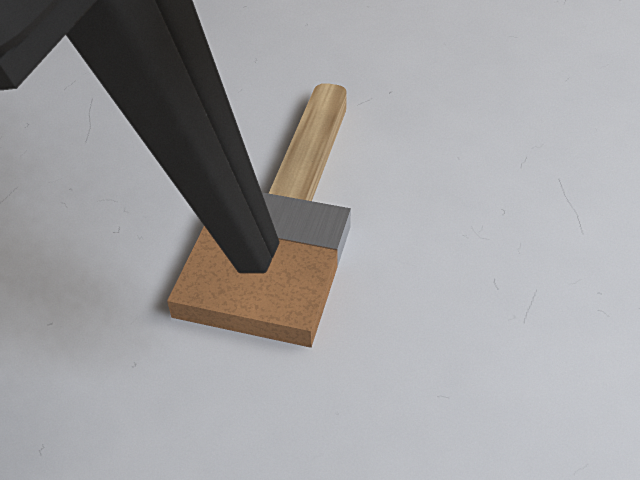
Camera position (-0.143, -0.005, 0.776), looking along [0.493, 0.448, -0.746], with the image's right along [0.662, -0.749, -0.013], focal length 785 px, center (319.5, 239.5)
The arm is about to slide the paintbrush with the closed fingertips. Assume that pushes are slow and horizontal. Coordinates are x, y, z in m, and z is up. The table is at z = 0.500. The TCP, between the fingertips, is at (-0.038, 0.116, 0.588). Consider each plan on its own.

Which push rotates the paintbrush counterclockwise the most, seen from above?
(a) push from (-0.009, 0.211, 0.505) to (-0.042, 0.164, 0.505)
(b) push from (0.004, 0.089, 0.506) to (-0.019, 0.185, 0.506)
(a)

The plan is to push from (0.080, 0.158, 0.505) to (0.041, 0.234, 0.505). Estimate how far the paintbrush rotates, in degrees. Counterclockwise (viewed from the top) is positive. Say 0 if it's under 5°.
43

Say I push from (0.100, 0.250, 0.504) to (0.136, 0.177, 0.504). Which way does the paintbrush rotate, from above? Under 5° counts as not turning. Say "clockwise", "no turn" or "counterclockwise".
clockwise

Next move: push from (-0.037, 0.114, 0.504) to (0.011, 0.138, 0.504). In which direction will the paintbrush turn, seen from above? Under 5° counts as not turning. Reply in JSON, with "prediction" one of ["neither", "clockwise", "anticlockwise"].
{"prediction": "anticlockwise"}

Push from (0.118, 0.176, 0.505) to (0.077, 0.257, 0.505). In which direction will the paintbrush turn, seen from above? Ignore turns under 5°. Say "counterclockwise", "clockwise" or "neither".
counterclockwise

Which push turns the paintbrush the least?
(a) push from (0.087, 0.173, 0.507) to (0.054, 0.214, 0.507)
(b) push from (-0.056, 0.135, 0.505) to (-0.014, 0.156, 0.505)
(b)

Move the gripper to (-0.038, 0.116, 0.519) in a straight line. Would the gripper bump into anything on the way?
No

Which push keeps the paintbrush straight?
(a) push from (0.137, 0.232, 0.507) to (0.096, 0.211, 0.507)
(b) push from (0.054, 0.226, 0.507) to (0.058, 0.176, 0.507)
(a)

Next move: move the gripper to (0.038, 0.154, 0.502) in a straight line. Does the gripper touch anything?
Yes.
